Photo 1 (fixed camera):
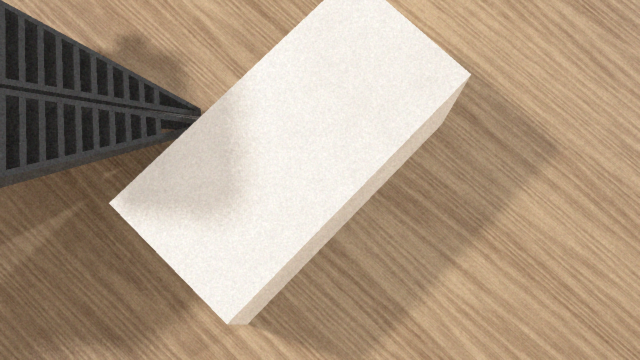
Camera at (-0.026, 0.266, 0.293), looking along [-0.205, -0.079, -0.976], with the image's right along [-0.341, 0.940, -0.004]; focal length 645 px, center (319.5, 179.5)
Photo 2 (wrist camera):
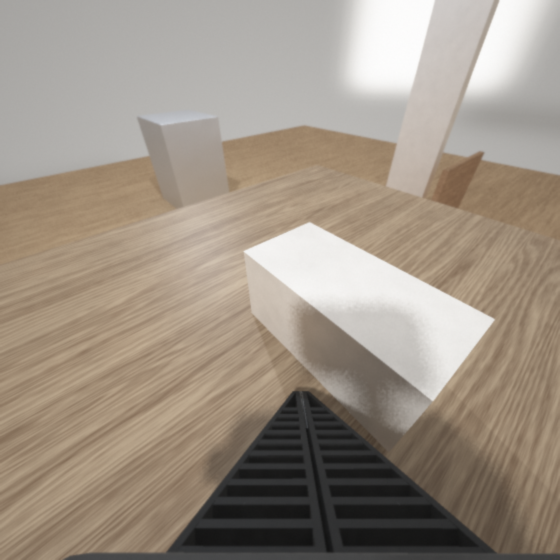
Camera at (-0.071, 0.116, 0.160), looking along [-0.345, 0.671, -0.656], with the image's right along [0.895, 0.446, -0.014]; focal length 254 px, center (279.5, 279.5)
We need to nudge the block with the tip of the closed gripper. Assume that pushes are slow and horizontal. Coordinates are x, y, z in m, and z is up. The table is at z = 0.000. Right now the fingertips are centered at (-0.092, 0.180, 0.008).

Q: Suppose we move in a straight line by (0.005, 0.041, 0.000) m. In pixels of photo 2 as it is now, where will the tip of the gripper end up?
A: (330, 347)

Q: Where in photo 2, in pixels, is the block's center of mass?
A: (341, 315)

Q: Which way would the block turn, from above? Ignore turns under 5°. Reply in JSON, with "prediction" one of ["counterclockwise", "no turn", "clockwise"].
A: {"prediction": "no turn"}

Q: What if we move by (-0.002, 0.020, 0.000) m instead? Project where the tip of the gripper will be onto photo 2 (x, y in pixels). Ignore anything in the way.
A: (309, 369)

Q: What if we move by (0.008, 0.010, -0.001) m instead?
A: (318, 390)

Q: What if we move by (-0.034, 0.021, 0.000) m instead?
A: (267, 348)

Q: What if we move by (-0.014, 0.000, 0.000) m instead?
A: (279, 388)
